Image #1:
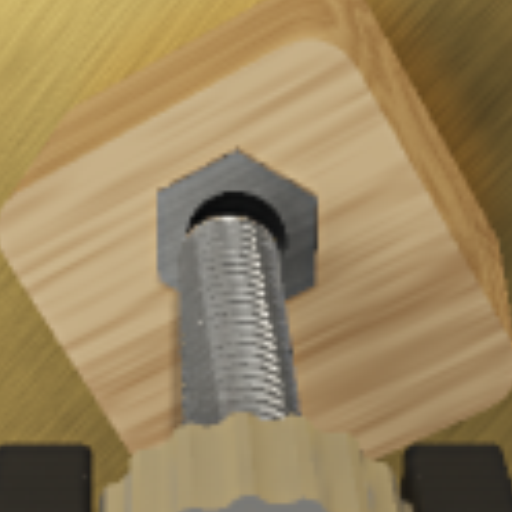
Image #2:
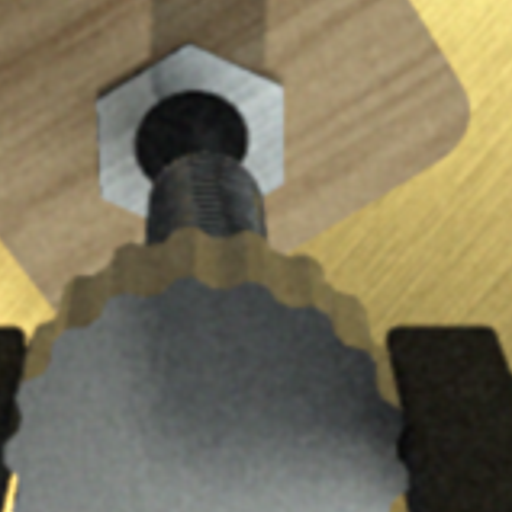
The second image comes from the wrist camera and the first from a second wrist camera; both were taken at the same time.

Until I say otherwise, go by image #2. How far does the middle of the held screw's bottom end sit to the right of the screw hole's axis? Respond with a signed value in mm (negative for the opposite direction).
-0.6
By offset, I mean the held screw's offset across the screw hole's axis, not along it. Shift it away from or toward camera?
Toward
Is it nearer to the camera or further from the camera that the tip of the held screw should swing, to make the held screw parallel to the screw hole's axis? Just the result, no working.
Nearer
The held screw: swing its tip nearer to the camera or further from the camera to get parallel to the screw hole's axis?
Nearer
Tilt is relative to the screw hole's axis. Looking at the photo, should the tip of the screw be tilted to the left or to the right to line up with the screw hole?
To the left.
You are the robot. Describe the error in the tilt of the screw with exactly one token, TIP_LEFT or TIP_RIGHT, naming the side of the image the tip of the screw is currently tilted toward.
TIP_RIGHT
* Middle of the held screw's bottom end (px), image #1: [228, 258]
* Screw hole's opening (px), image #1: [236, 239]
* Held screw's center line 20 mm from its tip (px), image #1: [236, 356]
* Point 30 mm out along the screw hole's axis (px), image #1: [209, 340]
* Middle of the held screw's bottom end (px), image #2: [206, 206]
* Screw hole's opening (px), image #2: [191, 143]
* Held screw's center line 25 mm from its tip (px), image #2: [206, 293]
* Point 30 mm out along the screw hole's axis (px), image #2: [236, 281]
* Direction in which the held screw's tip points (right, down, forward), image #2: [0.00, -0.22, 0.97]
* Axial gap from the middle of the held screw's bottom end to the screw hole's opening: 11.1 mm
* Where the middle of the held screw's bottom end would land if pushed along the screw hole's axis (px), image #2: [191, 159]
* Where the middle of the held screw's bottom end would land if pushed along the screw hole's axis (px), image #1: [237, 224]
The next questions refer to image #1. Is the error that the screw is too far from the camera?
No
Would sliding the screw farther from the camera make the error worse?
No
